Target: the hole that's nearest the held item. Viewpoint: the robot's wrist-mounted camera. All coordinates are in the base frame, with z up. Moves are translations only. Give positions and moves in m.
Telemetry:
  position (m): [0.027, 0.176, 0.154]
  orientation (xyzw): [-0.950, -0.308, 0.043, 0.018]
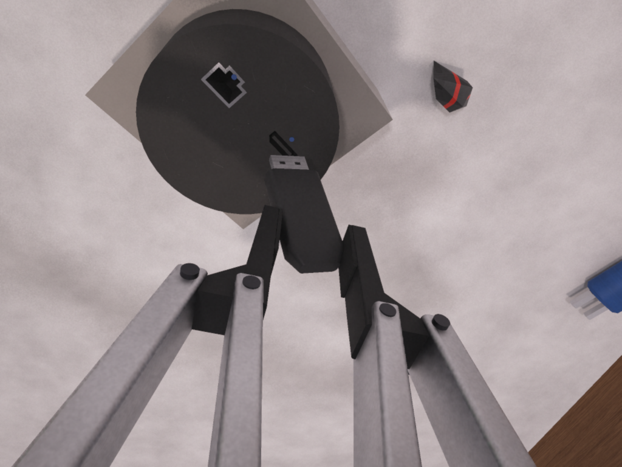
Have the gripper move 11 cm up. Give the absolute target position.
[0.027, 0.176, 0.264]
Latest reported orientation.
[-0.950, -0.308, 0.043, 0.018]
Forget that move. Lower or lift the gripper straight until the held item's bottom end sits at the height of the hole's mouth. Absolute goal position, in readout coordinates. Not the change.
[0.027, 0.176, 0.141]
